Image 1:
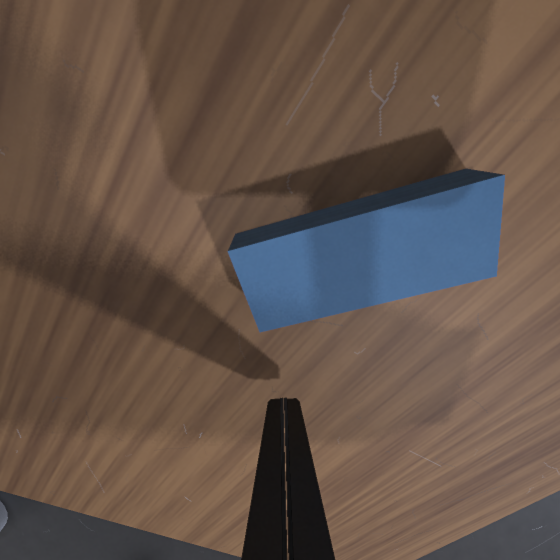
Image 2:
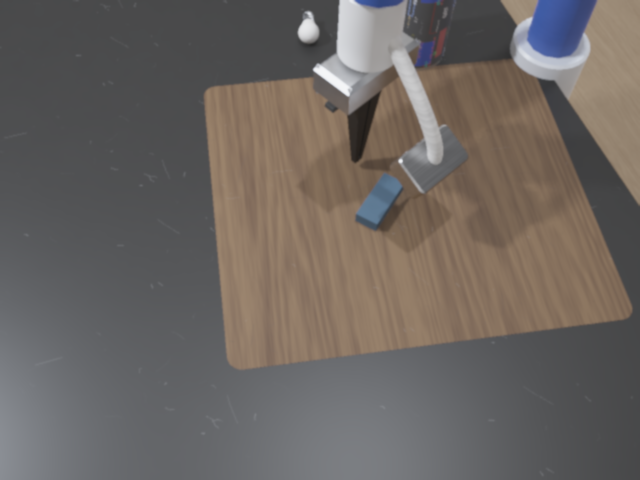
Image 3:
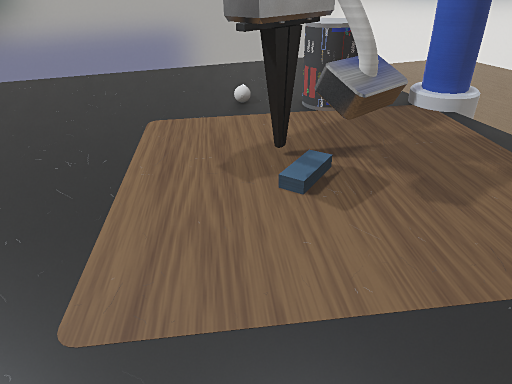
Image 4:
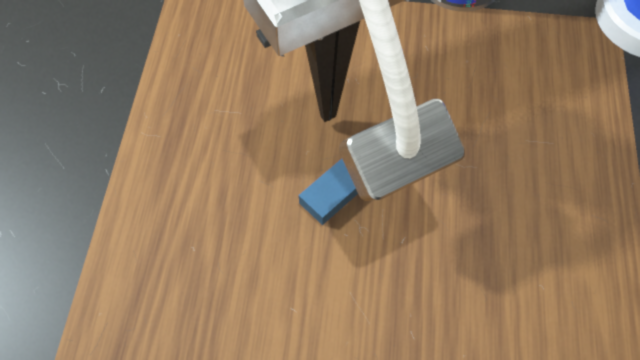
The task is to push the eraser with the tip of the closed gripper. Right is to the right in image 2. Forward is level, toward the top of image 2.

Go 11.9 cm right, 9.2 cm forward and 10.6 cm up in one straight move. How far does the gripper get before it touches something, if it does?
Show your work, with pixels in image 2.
Path of the gripper's tip: (356, 160) to (478, 24)
Height above the table: 0.8 cm to 11.4 cm
Nothing is in the way.
Answer: All the way
